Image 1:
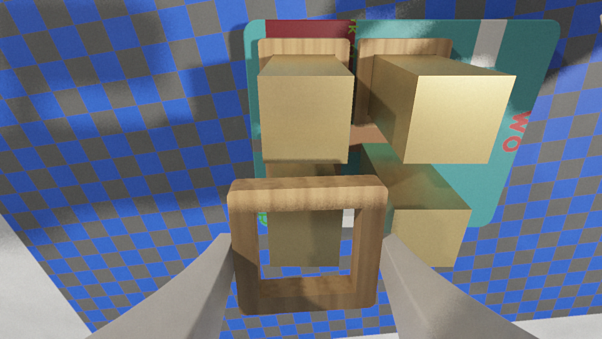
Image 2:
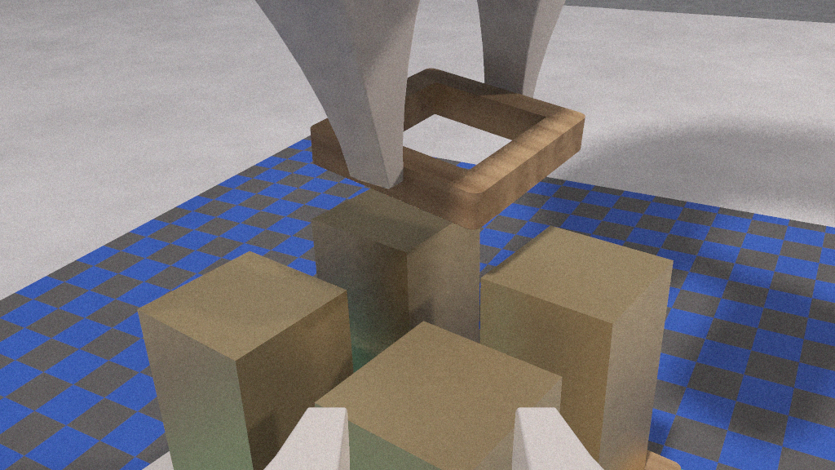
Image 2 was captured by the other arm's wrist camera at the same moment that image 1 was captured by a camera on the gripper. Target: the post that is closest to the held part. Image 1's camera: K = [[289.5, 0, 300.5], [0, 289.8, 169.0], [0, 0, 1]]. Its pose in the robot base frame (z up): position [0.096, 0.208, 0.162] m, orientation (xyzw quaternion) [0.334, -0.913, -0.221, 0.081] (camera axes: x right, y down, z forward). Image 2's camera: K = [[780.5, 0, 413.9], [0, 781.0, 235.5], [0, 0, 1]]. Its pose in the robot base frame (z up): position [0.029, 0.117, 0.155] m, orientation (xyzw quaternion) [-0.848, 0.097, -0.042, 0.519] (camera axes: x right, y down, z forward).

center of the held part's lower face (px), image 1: [306, 239]
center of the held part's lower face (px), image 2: [448, 155]
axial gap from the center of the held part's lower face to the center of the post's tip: 0.0151 m
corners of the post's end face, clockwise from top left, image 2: [311, 219], [388, 179], [480, 205], [406, 252]
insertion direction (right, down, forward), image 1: [0.00, -0.46, 0.89]
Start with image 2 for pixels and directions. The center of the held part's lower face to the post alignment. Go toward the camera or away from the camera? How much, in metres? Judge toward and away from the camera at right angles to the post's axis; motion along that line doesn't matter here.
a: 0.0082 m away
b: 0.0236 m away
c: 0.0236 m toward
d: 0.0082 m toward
a
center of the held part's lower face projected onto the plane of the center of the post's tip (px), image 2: [449, 229]
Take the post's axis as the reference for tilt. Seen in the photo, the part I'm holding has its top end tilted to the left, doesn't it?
No
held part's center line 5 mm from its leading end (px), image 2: [449, 131]
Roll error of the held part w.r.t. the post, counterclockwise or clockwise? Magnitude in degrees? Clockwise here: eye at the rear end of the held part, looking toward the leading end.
0 deg
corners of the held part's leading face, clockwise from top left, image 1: [230, 178], [379, 174], [367, 288], [242, 296]
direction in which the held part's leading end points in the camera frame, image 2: [-0.01, 0.83, 0.56]
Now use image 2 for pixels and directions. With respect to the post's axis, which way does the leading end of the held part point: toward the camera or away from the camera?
away
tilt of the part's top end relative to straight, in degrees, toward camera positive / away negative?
+7°
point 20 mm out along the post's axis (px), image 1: [305, 289]
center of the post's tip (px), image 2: [396, 212]
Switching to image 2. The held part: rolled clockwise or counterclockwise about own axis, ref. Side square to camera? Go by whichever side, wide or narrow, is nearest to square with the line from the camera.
clockwise
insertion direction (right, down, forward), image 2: [0.03, 0.89, 0.46]
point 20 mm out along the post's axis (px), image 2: [392, 116]
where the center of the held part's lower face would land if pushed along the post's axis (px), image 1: [305, 206]
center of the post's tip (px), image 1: [304, 239]
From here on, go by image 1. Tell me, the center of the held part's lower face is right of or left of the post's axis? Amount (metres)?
right, 0.0004 m
